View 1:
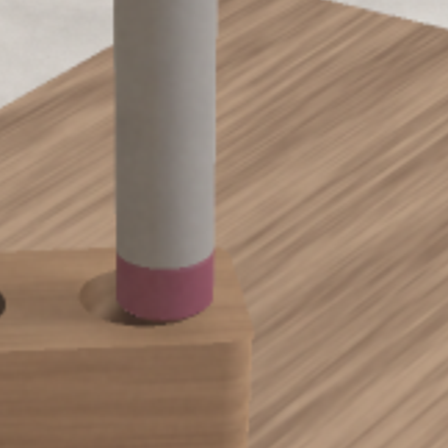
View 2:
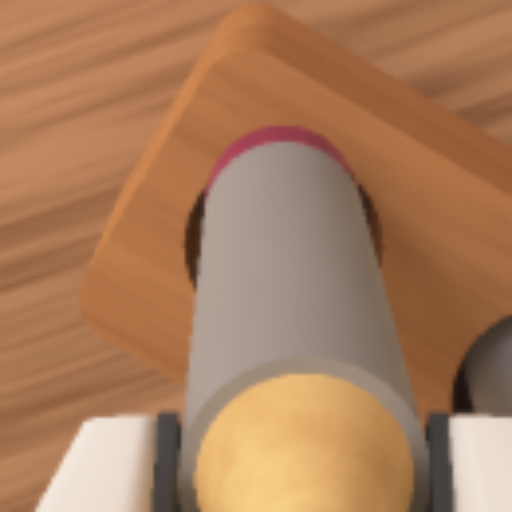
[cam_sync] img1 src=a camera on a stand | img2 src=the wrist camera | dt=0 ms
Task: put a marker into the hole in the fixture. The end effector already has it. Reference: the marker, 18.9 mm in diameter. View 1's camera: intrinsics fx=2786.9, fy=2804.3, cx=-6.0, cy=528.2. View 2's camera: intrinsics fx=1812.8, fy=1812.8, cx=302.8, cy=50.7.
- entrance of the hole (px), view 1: (142, 296)
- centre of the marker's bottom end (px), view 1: (164, 300)
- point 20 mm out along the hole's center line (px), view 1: (144, 203)
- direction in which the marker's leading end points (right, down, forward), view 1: [0.03, 0.85, 0.53]
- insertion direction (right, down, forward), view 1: [0.01, 0.85, 0.53]
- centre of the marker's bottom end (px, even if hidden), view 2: (281, 197)
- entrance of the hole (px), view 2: (283, 246)
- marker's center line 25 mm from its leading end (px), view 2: (286, 248)
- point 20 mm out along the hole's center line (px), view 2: (283, 289)
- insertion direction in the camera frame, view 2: [-0.01, -0.14, 0.99]
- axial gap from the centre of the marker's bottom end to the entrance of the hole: 2 mm
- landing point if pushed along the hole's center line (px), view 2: (281, 194)
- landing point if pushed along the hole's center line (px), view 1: (164, 309)

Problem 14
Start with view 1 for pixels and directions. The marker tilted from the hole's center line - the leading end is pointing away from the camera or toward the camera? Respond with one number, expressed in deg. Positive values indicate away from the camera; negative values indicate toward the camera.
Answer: 0.5

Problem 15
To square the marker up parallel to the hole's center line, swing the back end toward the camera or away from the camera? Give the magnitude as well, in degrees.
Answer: 0.5° away

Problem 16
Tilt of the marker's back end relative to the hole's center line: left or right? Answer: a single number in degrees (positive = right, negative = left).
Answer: -1.3

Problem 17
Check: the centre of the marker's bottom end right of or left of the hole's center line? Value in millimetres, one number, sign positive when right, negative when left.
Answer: 4

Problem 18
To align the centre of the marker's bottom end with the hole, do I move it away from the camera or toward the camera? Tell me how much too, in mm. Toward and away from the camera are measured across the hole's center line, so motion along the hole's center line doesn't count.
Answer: 5 mm away

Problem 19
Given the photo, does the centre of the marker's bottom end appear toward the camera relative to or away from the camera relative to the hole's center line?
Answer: toward

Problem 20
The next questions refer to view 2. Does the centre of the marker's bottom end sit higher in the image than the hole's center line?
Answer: yes

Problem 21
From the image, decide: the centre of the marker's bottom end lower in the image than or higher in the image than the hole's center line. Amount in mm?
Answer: 7 mm higher
